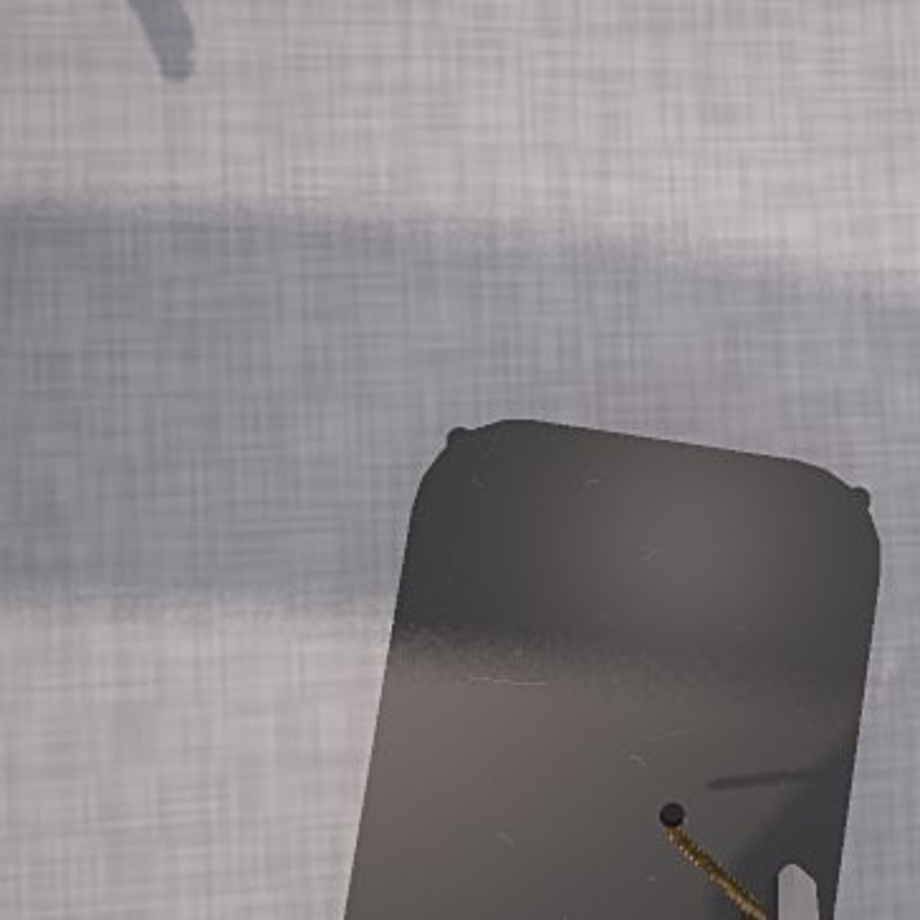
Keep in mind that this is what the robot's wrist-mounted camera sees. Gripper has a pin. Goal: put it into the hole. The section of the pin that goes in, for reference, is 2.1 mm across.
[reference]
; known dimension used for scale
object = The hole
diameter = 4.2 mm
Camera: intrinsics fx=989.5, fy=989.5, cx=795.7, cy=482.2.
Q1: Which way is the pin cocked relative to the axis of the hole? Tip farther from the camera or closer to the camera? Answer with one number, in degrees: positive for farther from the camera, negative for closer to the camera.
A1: -3
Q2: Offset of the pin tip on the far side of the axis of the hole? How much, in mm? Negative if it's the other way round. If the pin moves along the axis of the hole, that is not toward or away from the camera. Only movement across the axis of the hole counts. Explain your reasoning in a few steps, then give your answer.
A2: Tip at (668, 827), hole at (672, 815)
Gap along the axis ≈ 17.2 mm
Pushed straight in, it lands at (669, 798)
Its miss has a component of 16.8 px closer to the camera
Scale that way ≈ 5.66 px/mm
Offset = 16.8 / 5.66 = 3.0 mm
Answer: -3.0
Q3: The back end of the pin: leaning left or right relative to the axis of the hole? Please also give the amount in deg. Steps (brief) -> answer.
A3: Tip at (668, 827)
30 mm back along its center line: (746, 901)
If it were straight, that would be at (665, 896)
The difference has a component of 81.0 px right
At about 7.5 px/mm, that's 81.0 / 7.5 = 10.8 mm
Its back end leans asin(10.8 / 30) = 21° that way, so its tip points left
Answer: Right, 21 degrees
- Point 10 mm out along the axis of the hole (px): (671, 832)
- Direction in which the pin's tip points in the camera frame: [-0.46, -0.02, 0.89]
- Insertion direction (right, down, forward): [-0.11, 0.04, 0.99]
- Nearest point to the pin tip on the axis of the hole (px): (671, 846)
